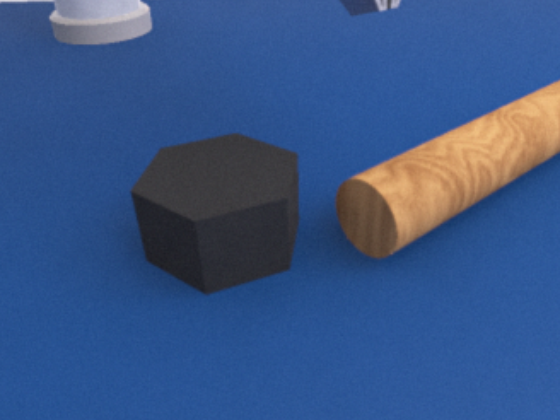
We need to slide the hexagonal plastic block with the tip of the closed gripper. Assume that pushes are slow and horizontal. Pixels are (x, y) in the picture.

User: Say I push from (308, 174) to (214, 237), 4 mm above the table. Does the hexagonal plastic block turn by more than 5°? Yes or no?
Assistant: No
